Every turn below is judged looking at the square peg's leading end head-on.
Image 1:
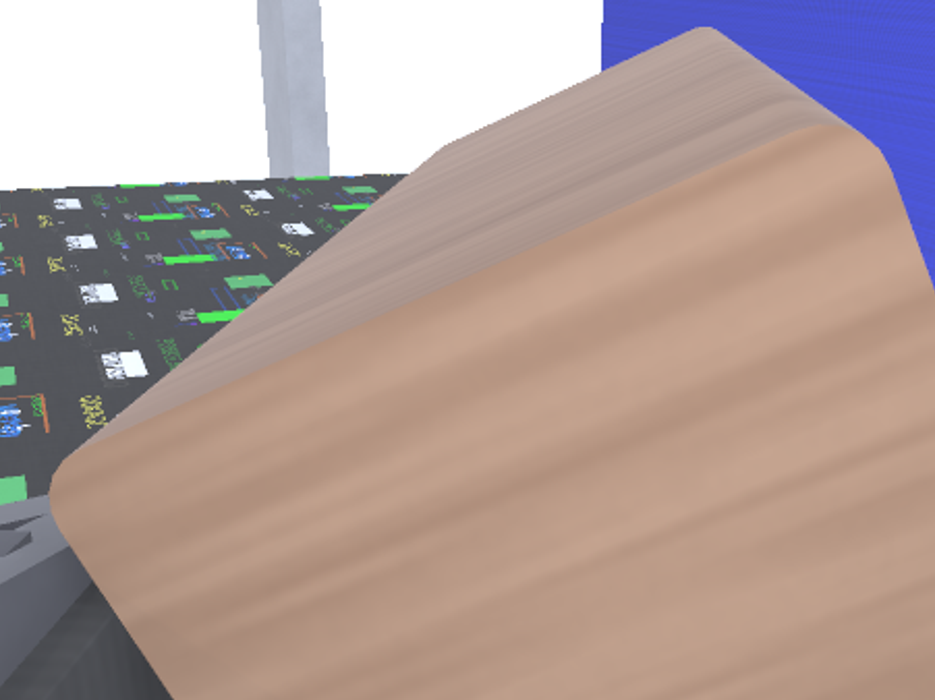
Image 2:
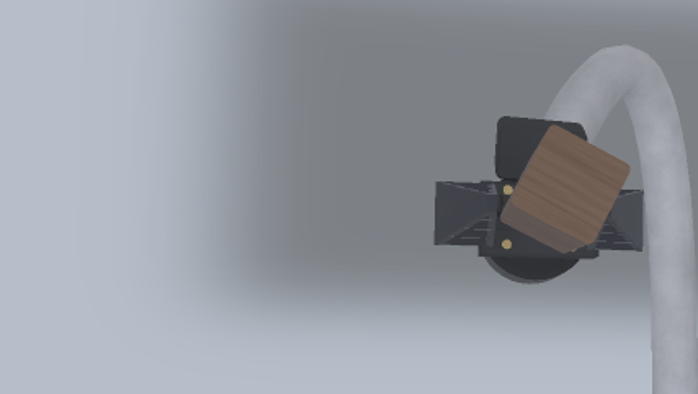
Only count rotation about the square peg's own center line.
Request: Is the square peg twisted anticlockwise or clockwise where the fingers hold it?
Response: clockwise
